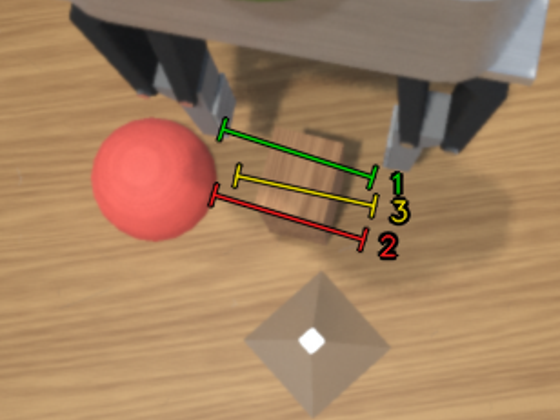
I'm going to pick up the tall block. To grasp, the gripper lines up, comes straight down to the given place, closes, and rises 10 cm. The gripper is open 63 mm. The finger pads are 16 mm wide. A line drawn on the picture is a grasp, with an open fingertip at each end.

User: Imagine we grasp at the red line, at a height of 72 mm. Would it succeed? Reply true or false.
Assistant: false
